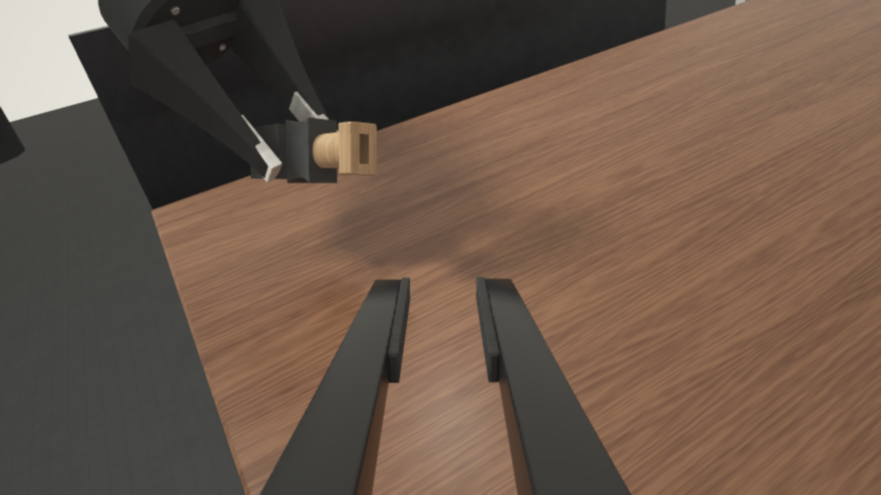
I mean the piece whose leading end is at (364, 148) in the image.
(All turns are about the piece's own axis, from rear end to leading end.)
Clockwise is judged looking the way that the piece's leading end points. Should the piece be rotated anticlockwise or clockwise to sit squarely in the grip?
clockwise
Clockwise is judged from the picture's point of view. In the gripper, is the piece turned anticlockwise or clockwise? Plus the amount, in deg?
clockwise, 26°
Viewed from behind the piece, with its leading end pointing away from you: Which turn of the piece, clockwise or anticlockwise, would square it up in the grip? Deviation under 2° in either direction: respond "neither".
clockwise
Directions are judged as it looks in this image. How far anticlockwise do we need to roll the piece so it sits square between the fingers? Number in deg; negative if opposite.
+26
